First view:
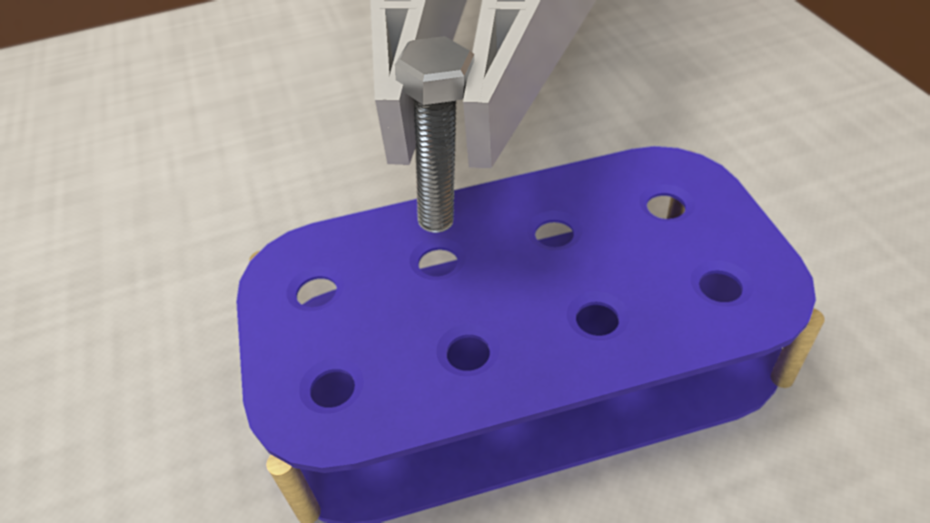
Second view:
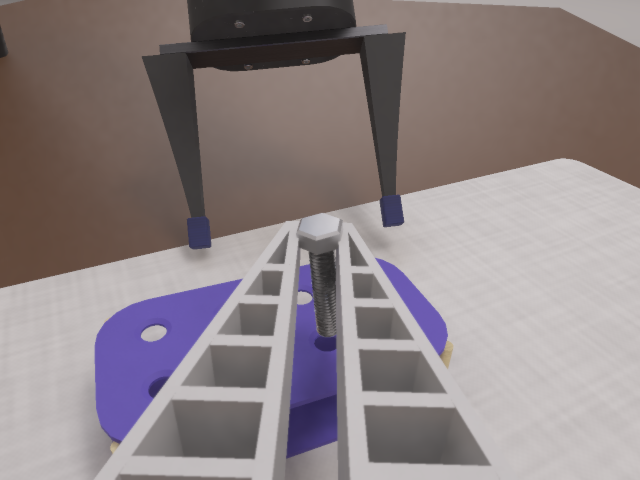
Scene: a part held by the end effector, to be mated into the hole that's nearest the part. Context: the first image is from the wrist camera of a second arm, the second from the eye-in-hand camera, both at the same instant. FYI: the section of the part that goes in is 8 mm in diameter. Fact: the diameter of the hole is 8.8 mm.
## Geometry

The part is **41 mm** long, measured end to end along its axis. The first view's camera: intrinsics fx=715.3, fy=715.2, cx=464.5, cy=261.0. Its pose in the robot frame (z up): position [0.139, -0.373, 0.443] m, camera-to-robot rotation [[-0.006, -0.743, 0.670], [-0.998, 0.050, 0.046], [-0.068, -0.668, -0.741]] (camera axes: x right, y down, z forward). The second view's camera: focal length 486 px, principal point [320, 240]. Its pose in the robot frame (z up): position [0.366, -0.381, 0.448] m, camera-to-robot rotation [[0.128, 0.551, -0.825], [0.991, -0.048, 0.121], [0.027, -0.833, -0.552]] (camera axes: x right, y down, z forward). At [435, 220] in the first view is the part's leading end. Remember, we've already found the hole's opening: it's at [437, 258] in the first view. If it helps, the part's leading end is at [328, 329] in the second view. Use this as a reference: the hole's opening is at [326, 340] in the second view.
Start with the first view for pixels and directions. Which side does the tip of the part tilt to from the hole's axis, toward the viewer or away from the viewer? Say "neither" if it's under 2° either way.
neither
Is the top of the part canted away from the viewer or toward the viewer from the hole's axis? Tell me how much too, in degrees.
Toward, 1°
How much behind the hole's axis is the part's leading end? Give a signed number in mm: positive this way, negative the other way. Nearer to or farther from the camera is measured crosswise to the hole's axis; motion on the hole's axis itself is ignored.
+3.5
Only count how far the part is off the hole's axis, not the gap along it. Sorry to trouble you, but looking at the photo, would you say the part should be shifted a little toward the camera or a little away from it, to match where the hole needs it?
toward
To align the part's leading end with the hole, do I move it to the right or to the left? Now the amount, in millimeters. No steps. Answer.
Left, 0.7 mm
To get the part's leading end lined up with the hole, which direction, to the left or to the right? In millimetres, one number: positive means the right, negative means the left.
-0.7
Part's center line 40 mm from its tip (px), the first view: [435, 60]
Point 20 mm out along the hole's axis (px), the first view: [428, 192]
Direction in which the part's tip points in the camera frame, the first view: [-0.03, 0.66, 0.75]
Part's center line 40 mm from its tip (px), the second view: [319, 227]
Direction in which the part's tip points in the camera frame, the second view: [0.07, 0.83, 0.55]
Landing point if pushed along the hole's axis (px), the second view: [327, 347]
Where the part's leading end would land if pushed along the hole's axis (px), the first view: [439, 246]
